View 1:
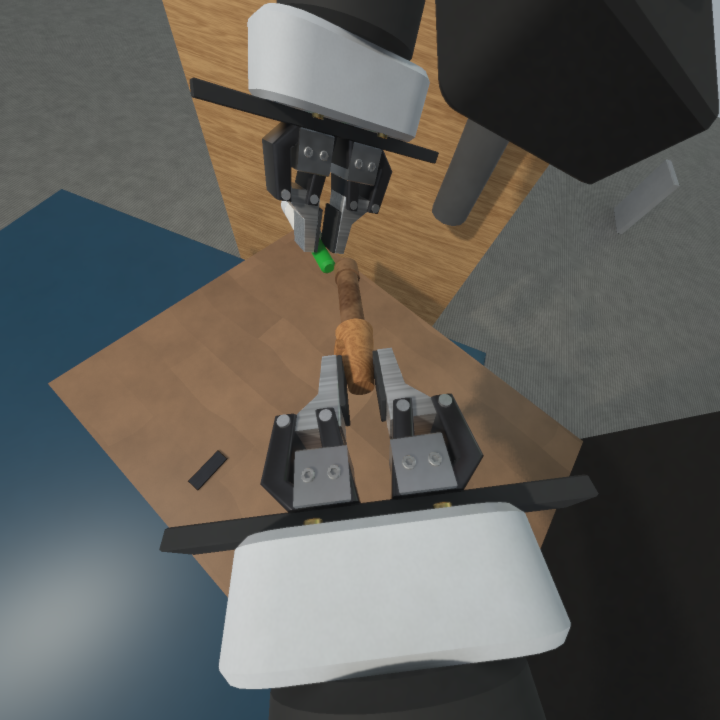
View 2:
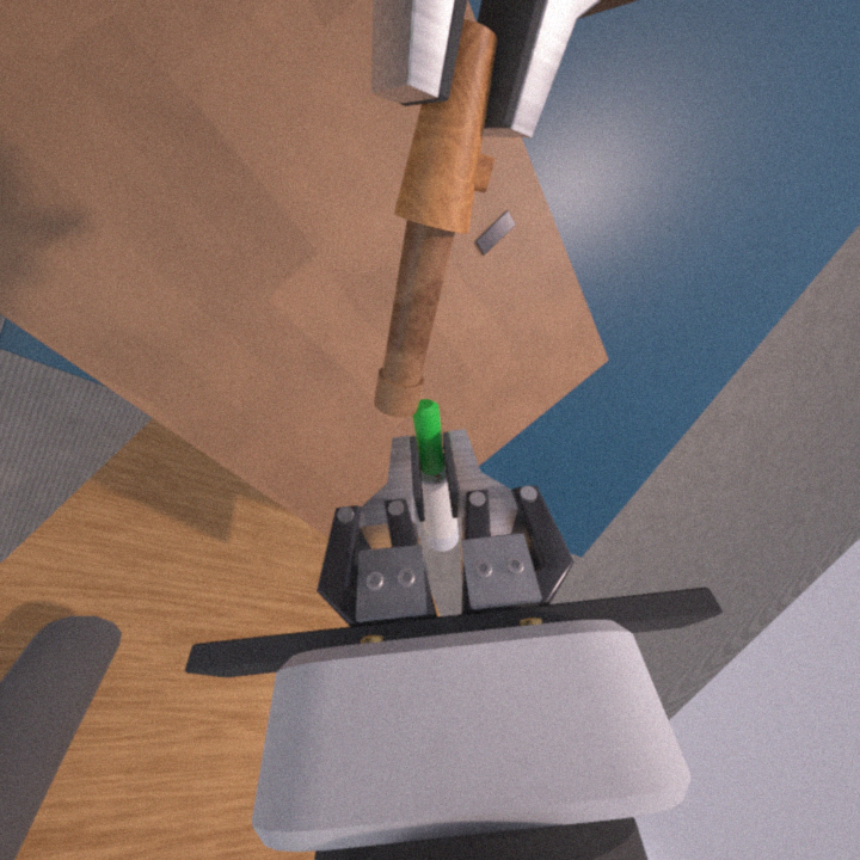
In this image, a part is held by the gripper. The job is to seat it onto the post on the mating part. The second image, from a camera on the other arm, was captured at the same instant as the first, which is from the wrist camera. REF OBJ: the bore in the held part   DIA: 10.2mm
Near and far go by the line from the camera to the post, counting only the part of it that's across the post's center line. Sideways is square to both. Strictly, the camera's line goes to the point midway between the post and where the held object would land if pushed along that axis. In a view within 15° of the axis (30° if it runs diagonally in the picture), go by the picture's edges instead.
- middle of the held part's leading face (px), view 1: (345, 267)
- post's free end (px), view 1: (329, 268)
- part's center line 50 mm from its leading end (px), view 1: (353, 326)
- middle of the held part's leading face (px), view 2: (395, 405)
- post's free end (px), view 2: (424, 403)
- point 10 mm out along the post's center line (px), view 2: (421, 378)
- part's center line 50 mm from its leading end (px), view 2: (427, 241)
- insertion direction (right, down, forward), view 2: [0.11, 0.79, 0.61]
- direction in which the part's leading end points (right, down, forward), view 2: [-0.22, 0.80, 0.56]
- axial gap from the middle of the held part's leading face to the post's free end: 2.4 mm
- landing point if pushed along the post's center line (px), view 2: (396, 411)
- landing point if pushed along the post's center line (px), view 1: (344, 265)

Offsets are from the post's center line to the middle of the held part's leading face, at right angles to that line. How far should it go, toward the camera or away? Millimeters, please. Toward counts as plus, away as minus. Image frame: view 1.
+4.6 mm

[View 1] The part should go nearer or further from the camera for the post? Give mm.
Nearer, 4.6 mm.

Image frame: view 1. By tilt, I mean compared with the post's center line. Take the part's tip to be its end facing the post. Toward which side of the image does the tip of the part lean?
Right

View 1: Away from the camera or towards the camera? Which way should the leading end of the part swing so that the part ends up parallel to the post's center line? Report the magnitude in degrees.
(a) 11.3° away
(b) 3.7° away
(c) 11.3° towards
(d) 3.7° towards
c

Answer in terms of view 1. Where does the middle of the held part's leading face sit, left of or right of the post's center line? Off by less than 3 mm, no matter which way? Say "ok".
right

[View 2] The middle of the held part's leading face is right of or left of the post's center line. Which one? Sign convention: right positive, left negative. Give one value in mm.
-9.9

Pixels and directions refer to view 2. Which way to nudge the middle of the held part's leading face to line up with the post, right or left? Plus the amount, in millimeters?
right, 9.9 mm
